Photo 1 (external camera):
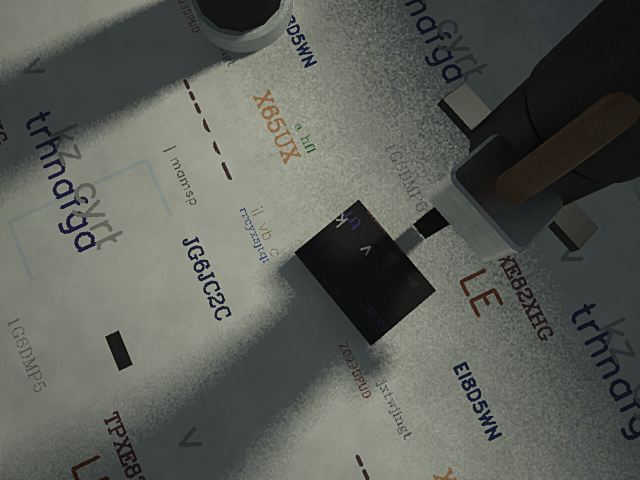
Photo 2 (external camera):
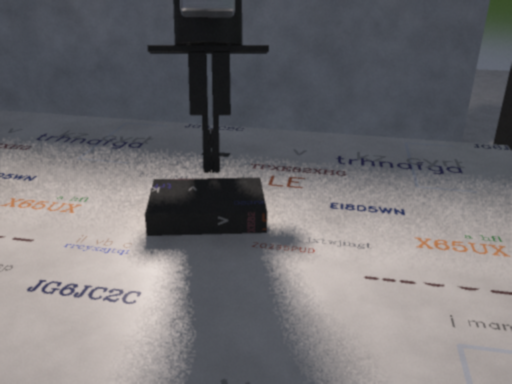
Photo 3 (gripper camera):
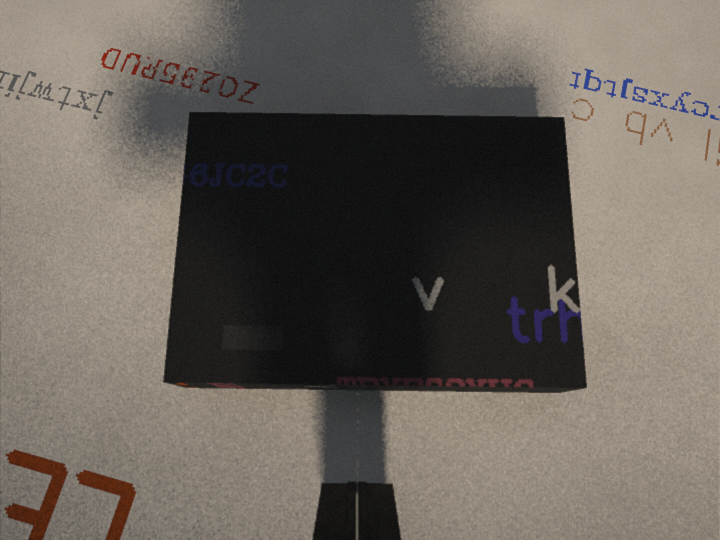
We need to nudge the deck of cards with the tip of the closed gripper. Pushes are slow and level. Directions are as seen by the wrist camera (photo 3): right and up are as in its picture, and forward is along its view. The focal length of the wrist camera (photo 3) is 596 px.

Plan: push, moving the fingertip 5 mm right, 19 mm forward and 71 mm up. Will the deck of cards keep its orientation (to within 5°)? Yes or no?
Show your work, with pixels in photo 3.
The push goes from (357, 515) to (377, 205).
In photo 3, it goes mostly up.
The center of mass is at (374, 252). Projected to the push's height, it's at (375, 248).
The push's line passes through the center of mass.
Pushing up, through the center of mass, slides it with almost no turn.
Answer: Yes

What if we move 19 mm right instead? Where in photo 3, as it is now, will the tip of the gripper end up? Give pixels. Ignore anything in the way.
(442, 515)

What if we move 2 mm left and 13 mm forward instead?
(351, 493)

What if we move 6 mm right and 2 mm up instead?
(384, 505)
